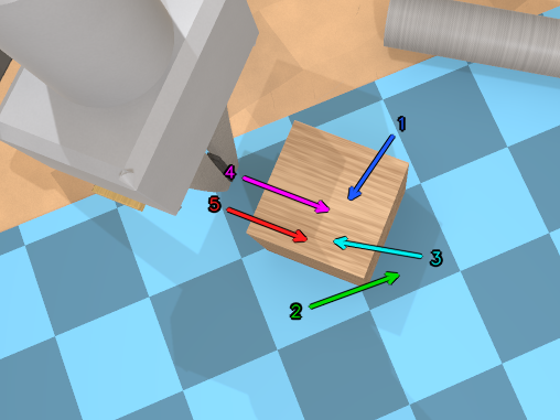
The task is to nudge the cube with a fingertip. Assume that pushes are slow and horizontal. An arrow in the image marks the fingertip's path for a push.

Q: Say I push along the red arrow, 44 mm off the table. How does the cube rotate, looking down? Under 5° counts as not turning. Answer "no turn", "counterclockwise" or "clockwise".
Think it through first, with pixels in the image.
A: The push goes from [228, 209] to [304, 239].
In the image, it goes mostly right.
The center of mass is at [333, 210]. Projected to the push's height, it's at [331, 205].
The push's line passes below the center of mass.
Pushing right, below the center of mass, turns it counterclockwise.
Answer: counterclockwise
